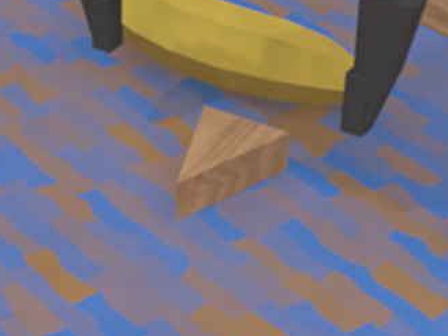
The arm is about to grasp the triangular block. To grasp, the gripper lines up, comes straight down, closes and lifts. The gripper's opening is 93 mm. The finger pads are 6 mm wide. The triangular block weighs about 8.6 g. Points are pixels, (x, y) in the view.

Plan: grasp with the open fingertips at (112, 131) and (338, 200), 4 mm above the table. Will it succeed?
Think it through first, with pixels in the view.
Way in: clear.
The fingers overlap it by 12 mm from their tips.
Width at the pads: 26 mm
Once gripped, the pads press on it about 20° from head-on.
Weight: about 8.6 g
Center of mass: (223, 157), 1 mm horizontally from the middle of where it's gripped
The pads can hold that.
Answer: Yes
